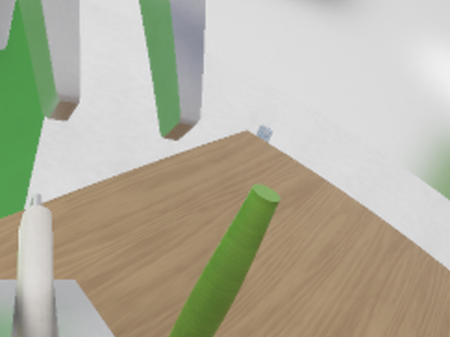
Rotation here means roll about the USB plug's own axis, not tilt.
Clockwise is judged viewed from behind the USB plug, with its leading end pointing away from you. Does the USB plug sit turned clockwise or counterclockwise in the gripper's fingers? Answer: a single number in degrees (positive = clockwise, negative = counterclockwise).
11

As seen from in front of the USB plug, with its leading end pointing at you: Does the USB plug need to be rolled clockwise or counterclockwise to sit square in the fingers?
Clockwise
